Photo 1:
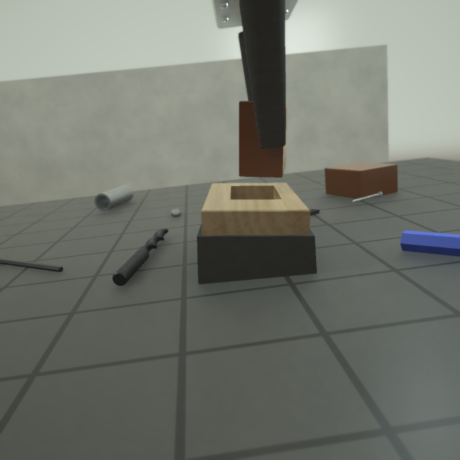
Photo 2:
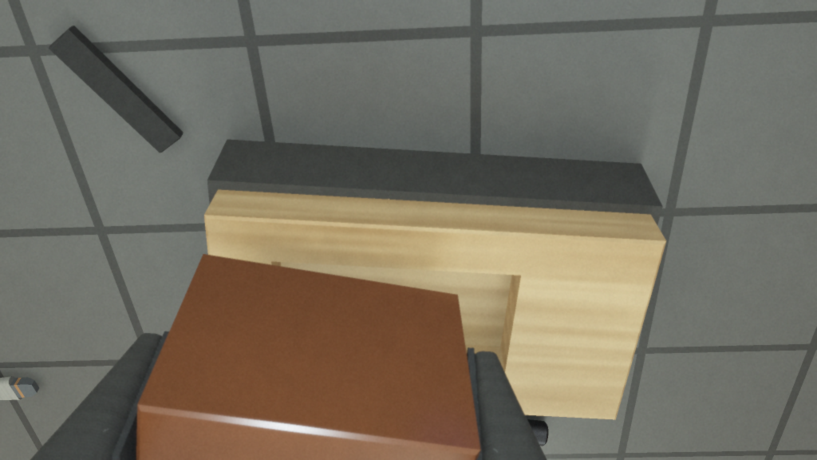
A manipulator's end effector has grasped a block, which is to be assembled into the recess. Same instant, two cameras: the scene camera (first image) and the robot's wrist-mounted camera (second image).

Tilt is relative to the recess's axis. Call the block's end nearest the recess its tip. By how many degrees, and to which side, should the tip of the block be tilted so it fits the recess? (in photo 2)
2.1° to the right
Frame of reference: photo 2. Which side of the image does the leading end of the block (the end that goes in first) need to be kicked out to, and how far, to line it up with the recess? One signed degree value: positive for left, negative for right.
-2.1°
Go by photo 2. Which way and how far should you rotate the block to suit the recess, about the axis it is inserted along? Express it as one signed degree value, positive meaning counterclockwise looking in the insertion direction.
+8.6°
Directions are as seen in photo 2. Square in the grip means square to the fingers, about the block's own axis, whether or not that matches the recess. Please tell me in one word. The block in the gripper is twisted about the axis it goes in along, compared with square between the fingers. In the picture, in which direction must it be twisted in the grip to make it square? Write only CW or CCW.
CCW
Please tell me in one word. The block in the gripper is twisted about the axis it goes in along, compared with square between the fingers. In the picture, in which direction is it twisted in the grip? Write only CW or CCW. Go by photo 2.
CW
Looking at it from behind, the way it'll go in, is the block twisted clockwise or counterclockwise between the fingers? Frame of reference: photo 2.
clockwise
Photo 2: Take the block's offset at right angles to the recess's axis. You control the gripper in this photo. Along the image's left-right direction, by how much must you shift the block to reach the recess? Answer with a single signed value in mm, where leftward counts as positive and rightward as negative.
-16 mm
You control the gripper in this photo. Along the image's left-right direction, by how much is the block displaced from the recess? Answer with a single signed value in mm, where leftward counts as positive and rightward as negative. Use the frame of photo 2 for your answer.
+16 mm
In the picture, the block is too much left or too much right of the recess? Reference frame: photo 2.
Too much left
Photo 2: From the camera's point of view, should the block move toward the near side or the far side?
Toward the far side.
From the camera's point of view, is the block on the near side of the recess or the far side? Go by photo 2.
The near side.
